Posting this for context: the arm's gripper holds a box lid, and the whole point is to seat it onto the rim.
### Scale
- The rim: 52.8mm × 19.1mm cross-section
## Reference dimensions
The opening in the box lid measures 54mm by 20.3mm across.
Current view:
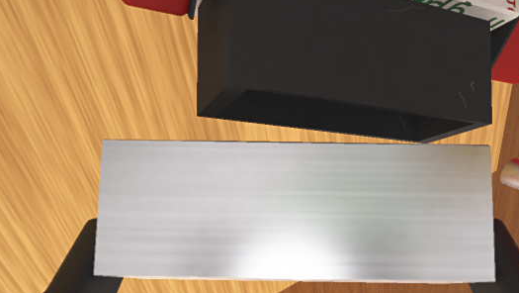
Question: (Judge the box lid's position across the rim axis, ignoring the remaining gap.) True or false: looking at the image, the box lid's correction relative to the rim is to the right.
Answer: True

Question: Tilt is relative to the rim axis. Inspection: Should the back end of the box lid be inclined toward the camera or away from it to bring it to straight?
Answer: The back end should be inclined 4° away from the camera.

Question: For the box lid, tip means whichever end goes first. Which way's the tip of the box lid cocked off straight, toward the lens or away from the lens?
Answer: Away

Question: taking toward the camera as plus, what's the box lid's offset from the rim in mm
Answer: +6.2 mm

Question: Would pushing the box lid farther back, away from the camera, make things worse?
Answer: No
